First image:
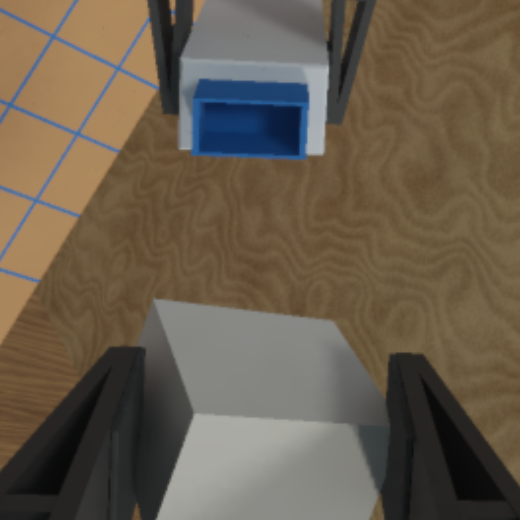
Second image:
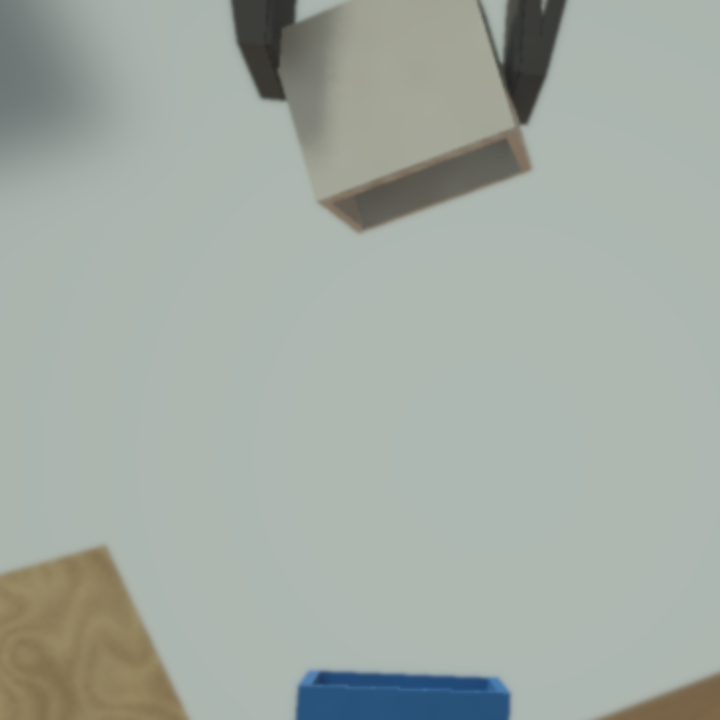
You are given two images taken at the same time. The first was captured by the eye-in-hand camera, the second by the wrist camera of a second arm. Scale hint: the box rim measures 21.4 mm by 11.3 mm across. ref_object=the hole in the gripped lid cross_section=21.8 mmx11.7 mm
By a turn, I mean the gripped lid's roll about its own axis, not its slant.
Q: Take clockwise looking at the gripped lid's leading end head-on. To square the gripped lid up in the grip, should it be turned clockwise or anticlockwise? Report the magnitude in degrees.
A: clockwise, 17.5°
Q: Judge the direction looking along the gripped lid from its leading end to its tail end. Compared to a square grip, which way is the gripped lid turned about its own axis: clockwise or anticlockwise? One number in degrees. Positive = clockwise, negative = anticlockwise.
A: -17.5
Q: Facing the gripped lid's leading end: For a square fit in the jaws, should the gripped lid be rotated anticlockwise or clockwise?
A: clockwise
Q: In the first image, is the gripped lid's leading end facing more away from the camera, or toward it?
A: away
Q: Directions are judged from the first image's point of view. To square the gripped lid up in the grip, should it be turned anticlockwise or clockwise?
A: anticlockwise
